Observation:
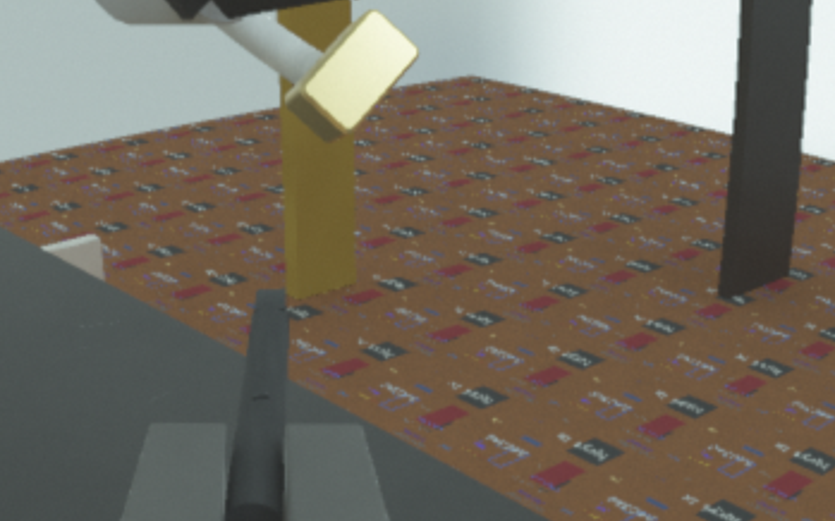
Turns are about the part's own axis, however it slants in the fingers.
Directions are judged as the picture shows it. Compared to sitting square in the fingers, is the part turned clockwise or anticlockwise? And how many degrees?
4 deg anticlockwise
